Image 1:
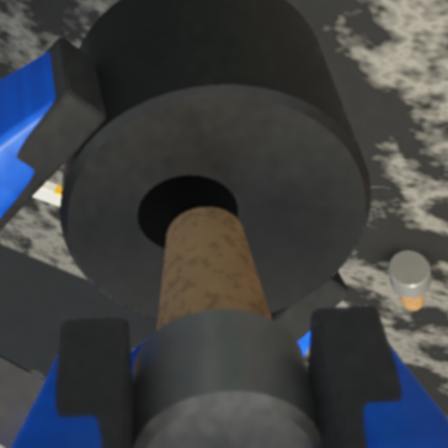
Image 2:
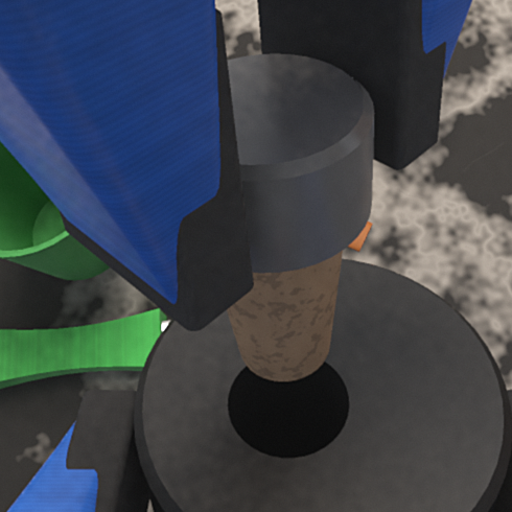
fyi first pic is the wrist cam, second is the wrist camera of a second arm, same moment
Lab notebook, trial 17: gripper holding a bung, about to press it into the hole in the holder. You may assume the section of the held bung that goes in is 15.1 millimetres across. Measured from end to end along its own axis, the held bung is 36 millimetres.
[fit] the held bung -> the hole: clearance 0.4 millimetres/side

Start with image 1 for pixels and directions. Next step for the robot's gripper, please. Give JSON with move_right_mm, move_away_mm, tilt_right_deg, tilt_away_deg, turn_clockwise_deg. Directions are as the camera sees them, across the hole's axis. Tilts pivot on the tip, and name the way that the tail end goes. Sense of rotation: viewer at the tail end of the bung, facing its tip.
{"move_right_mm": -2.2, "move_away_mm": 2.3, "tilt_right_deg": 1, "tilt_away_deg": 2, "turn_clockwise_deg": 0}
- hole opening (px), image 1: (187, 214)
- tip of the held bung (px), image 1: (205, 237)
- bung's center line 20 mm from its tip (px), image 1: (216, 346)
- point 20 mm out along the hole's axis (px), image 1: (198, 316)
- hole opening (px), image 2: (288, 401)
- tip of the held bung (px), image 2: (284, 342)
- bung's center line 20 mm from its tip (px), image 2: (274, 227)
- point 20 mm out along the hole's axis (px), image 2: (286, 298)
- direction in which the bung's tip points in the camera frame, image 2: [0.06, 0.79, 0.62]
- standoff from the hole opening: 7.8 mm
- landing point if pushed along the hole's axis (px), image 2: (285, 379)
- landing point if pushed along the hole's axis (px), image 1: (201, 201)
